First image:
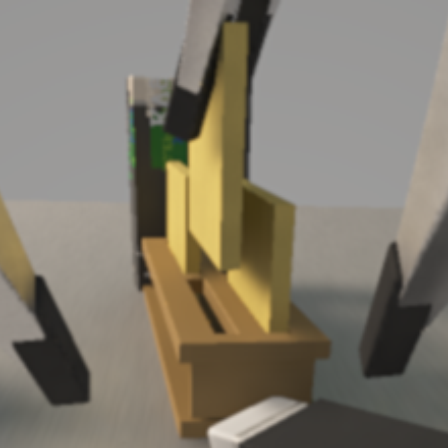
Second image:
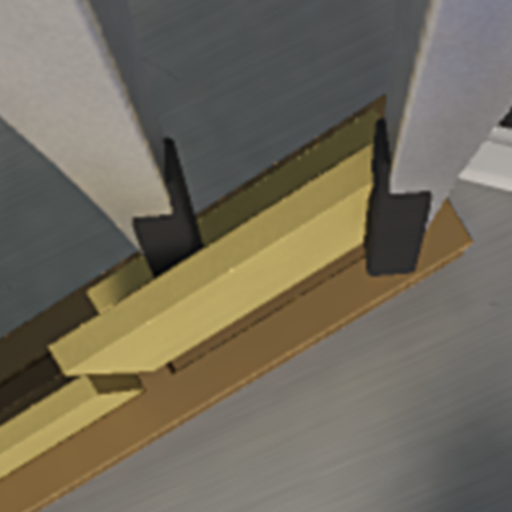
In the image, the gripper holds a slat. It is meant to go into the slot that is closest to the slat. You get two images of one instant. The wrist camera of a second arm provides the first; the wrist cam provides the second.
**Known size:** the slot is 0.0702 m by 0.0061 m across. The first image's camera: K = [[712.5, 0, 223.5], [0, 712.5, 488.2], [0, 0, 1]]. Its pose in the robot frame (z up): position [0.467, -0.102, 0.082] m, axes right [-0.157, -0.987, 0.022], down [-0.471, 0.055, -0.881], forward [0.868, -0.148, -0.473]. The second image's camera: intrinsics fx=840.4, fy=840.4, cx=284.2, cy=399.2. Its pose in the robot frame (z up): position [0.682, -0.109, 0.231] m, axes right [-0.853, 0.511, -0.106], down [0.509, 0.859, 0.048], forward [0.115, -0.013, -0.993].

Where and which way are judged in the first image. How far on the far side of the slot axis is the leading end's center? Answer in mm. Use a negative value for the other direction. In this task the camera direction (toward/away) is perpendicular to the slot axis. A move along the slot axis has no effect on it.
+0.3
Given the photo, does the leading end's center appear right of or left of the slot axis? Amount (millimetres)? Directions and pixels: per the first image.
right, 0.4 mm
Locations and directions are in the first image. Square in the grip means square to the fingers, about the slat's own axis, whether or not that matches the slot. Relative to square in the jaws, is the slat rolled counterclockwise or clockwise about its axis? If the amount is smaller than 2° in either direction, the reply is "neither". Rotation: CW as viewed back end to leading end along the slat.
counterclockwise
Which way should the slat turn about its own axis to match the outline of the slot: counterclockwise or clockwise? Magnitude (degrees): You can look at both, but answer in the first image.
0°
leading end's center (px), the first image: (211,247)
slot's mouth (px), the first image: (209,302)
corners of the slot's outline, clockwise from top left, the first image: (187,278), (203,278), (237,333), (215,333)
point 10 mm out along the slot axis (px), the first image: (209,270)
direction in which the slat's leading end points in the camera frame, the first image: [-0.02, 0.88, 0.47]
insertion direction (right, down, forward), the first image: [-0.02, 0.88, 0.47]
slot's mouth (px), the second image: (286,287)
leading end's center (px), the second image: (277,280)
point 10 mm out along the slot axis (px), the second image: (282,284)
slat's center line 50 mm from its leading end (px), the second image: (242,251)
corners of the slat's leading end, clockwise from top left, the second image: (141,350), (406,185), (419,207), (153,370)
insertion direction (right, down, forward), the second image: [0.11, -0.05, 0.99]
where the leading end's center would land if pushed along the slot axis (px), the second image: (285,286)
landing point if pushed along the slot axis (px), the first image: (210,302)
